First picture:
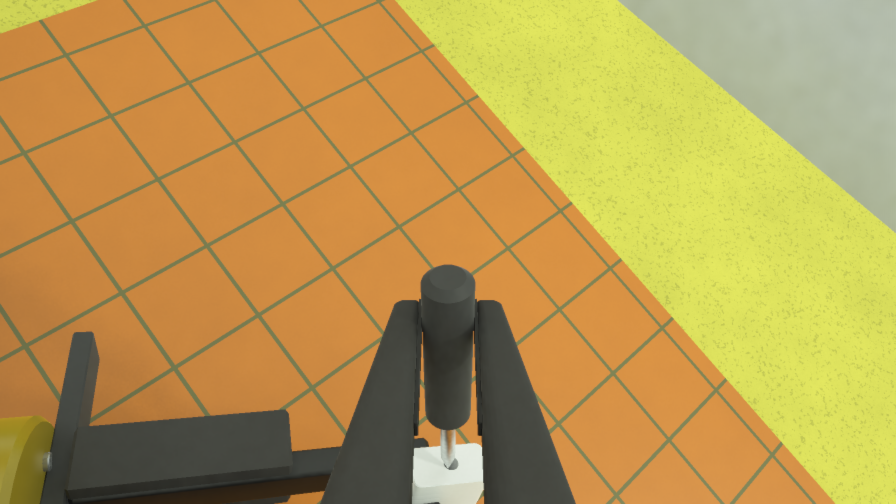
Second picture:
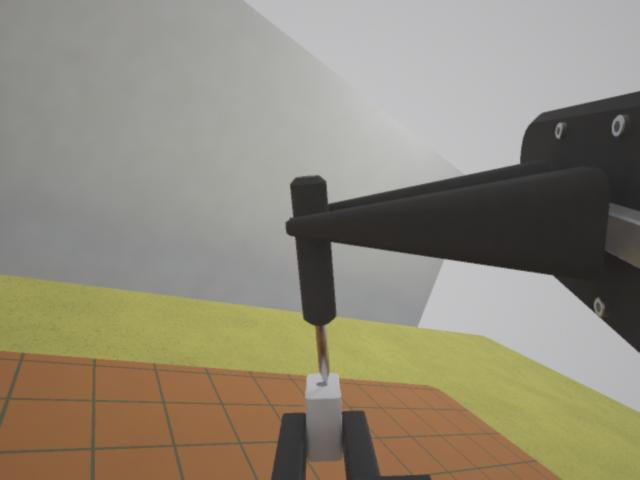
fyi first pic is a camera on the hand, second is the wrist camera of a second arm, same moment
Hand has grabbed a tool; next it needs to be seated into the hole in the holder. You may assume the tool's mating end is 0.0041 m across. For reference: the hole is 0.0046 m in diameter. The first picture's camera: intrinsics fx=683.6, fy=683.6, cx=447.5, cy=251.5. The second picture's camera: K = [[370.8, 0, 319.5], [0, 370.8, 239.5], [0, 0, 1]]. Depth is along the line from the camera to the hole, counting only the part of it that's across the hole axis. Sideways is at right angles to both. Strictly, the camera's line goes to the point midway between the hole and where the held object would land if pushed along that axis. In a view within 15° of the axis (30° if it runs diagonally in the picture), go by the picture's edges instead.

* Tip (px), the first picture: [447, 467]
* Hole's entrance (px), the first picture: [450, 463]
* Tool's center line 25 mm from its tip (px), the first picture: [447, 417]
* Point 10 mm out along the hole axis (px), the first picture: [459, 444]
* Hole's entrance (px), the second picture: [322, 384]
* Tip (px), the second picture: [325, 384]
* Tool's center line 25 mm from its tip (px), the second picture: [320, 323]
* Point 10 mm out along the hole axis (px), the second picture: [321, 357]
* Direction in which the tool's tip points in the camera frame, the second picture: [0.08, 0.97, 0.24]
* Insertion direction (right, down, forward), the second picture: [0.03, 1.00, 0.01]
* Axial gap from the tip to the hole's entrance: 0.2 mm
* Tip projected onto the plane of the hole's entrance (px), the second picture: [325, 385]
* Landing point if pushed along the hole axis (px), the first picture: [447, 467]
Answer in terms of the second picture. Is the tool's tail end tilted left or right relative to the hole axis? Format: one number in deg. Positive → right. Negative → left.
-3
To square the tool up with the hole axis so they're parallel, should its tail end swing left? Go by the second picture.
No
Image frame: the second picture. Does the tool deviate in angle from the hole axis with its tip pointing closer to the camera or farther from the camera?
Farther
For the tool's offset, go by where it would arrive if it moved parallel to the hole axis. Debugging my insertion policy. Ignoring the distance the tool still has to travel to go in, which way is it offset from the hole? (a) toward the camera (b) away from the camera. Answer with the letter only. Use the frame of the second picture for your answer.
a
